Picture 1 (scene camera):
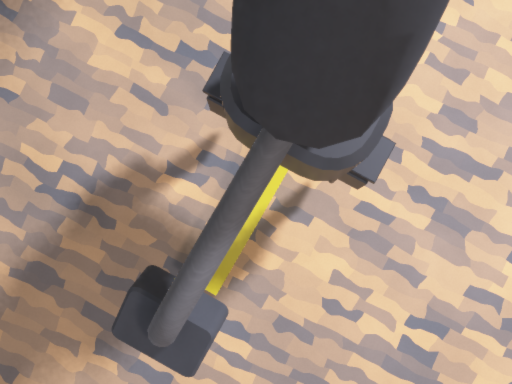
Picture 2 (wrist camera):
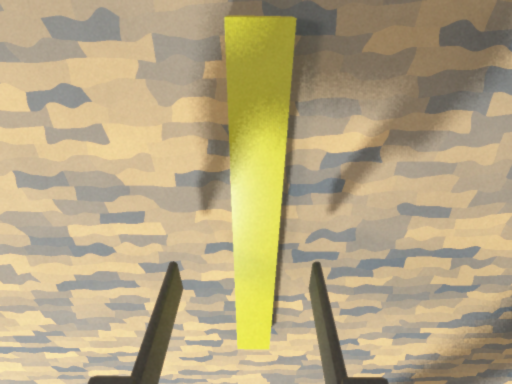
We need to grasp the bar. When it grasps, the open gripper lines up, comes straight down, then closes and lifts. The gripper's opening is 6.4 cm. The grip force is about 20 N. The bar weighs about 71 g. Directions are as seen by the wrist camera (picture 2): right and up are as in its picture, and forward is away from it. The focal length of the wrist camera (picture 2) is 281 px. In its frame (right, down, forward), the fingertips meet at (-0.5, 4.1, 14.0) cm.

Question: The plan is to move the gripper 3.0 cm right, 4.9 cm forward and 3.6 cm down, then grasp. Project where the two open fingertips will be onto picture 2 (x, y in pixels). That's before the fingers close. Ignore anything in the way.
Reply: (245, 306) and (341, 306)

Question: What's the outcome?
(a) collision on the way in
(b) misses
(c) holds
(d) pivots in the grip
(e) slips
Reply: a
